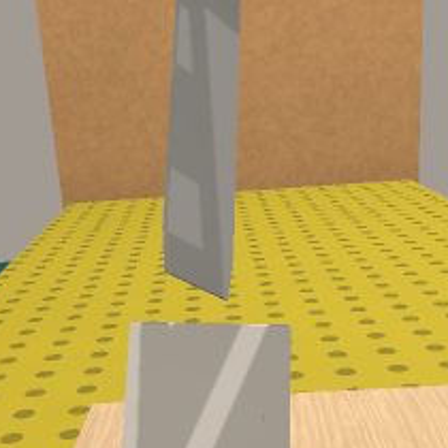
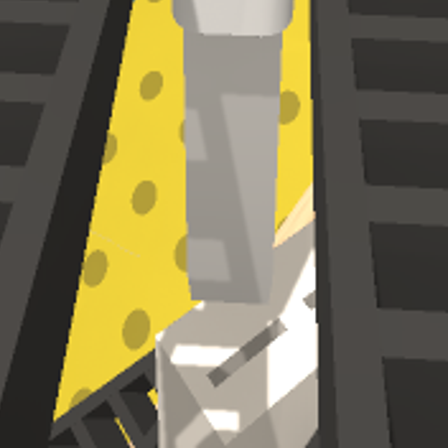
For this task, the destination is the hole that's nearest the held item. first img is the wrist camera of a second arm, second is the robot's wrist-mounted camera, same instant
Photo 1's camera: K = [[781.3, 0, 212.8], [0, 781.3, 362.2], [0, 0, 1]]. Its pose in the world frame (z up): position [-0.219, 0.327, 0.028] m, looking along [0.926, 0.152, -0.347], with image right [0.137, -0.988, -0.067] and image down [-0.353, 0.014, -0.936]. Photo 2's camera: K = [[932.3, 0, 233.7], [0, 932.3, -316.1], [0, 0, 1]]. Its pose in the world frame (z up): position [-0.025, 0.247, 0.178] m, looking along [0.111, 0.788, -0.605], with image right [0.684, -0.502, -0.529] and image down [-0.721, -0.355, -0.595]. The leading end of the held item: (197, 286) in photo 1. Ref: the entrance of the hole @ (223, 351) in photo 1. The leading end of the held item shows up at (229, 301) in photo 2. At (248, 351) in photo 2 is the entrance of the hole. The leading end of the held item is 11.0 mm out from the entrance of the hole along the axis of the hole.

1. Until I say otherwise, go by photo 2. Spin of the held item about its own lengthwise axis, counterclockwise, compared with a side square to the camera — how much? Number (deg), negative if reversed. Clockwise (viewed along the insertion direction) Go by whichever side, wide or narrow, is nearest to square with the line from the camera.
-3

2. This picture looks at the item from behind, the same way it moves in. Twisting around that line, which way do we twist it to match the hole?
Counterclockwise.

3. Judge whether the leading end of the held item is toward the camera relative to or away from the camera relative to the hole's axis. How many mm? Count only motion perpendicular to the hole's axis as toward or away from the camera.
Away, 3 mm

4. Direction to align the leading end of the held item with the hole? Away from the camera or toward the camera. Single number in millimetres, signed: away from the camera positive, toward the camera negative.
-3
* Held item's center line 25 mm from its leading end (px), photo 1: (203, 157)
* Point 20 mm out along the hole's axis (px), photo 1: (226, 241)
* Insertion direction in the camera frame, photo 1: [-0.03, 0.95, -0.30]
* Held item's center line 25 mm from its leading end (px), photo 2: (230, 214)
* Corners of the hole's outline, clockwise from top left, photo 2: (206, 374), (278, 317), (287, 329), (215, 387)
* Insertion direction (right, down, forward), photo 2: [-0.01, 0.91, 0.41]
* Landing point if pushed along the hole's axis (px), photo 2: (229, 335)
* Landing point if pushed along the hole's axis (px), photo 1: (195, 348)

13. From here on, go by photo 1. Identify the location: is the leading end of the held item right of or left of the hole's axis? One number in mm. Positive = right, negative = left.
-5

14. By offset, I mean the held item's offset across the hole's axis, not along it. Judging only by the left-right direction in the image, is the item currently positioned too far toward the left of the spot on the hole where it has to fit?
Yes

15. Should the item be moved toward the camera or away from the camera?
away from the camera

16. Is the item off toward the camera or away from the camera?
toward the camera
